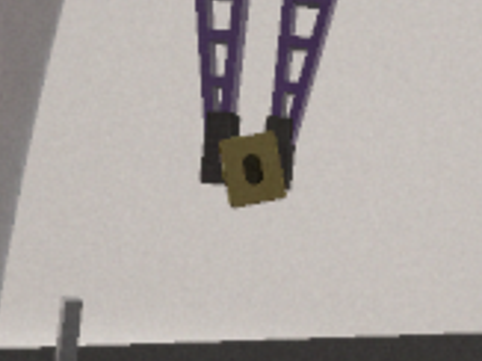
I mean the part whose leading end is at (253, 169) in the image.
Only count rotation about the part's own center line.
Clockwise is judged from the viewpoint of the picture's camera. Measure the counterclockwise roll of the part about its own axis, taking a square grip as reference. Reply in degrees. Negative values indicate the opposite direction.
17

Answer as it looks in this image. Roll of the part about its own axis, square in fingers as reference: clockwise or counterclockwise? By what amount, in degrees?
counterclockwise, 17°

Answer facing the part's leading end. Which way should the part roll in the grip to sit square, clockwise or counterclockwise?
clockwise

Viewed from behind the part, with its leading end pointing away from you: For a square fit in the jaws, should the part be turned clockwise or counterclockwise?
counterclockwise
